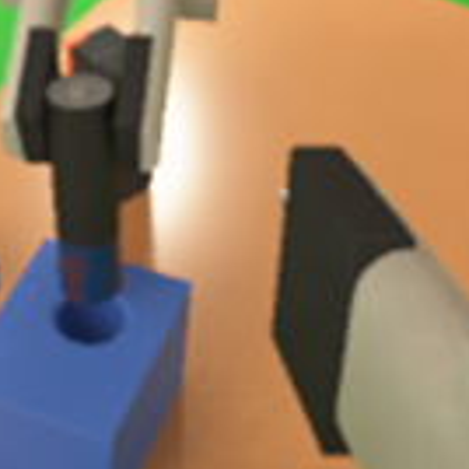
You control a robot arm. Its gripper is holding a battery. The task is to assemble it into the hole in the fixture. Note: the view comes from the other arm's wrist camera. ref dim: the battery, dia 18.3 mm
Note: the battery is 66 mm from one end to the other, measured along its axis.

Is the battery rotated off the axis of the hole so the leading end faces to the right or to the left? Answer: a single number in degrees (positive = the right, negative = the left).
2
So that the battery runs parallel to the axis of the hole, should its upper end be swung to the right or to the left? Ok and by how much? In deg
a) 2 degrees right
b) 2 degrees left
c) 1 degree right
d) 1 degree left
a
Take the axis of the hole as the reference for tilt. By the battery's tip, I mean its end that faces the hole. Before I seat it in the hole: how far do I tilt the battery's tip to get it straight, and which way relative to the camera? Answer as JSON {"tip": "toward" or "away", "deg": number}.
{"tip": "away", "deg": 7}
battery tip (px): (91, 284)
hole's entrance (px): (90, 314)
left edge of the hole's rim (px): (55, 314)
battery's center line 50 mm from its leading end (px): (82, 139)
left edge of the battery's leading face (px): (59, 285)
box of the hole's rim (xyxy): [55, 288, 125, 341]
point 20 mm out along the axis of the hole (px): (90, 267)
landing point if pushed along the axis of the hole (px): (91, 310)
